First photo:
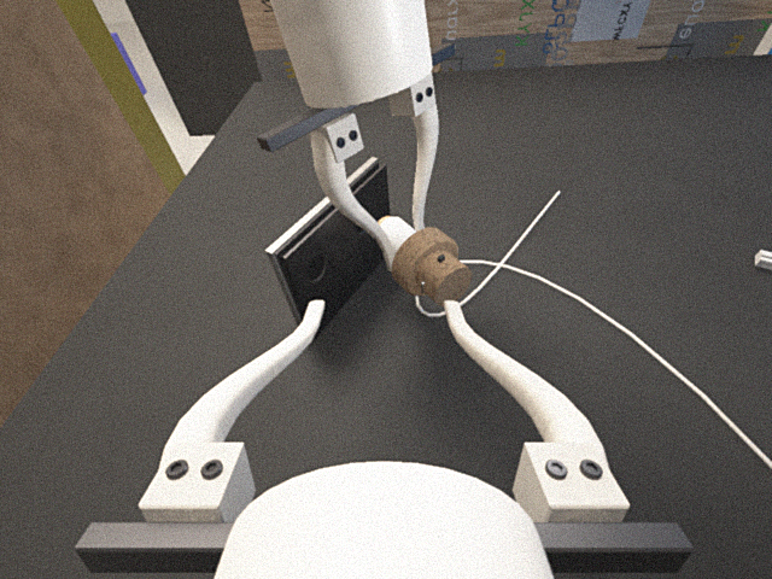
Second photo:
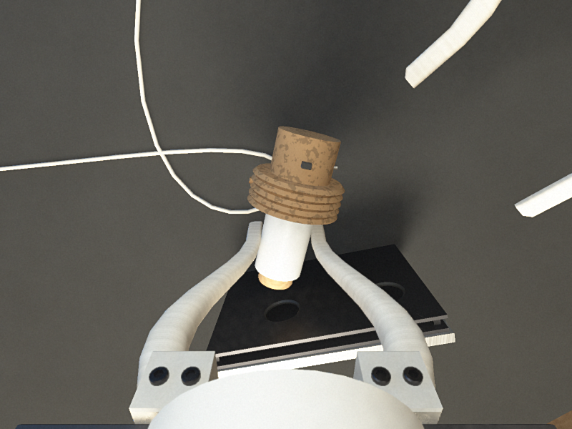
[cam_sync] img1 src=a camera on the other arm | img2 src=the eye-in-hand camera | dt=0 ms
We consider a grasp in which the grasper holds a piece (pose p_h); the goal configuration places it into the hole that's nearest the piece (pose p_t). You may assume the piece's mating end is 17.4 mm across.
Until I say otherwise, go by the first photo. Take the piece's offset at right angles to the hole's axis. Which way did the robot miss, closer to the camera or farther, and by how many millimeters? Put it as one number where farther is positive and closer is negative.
-2 mm
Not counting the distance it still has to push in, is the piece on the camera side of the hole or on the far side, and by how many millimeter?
On the camera side, 2 mm.
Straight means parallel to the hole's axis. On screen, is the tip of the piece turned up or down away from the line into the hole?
up
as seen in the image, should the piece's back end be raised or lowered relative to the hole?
it should be raised.
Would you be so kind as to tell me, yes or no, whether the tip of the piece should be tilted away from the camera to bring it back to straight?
No
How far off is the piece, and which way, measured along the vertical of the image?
1 mm toward the top
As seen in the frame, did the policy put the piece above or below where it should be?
Above
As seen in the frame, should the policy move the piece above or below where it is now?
Below
